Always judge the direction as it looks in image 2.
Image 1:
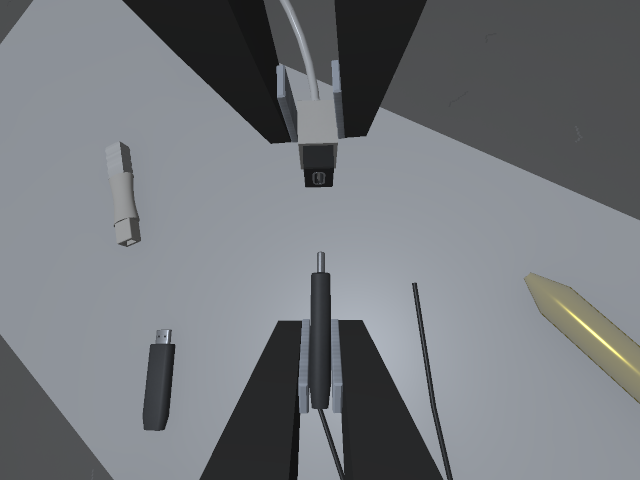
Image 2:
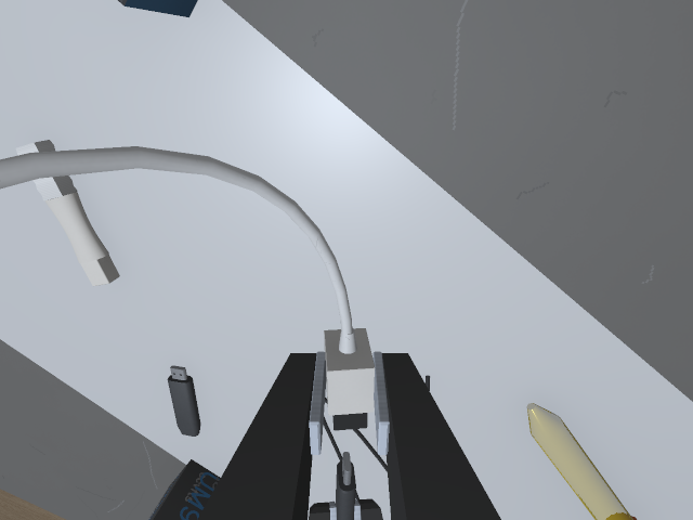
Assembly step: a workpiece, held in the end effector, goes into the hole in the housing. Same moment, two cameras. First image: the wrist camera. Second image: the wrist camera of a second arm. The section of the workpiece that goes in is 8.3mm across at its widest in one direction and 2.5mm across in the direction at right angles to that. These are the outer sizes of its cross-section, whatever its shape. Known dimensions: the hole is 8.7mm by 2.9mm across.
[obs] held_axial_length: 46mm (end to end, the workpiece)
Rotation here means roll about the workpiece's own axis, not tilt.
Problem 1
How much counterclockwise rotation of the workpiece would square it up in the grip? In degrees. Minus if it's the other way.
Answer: 0.0
